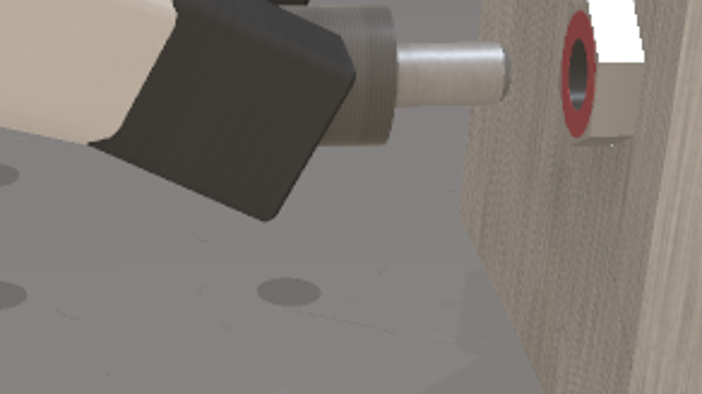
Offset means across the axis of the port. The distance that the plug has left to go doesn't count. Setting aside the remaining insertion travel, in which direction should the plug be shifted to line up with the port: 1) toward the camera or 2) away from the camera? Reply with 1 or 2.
1
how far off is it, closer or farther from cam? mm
farther, 12.4 mm
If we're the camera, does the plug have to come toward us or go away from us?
toward us
